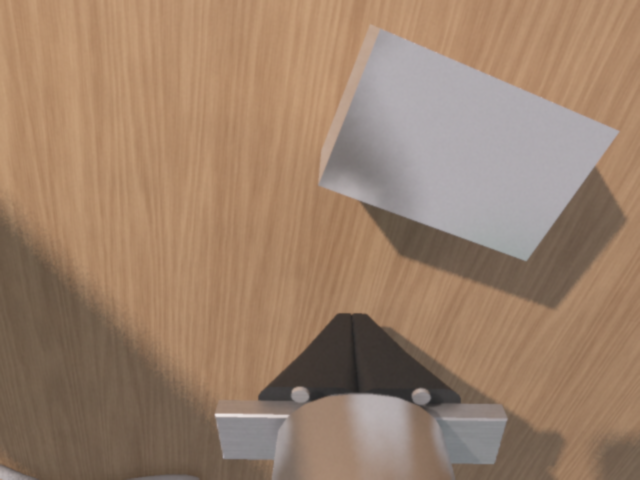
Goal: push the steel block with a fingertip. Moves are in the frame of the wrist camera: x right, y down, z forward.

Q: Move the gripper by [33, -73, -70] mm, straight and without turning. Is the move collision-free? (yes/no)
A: no
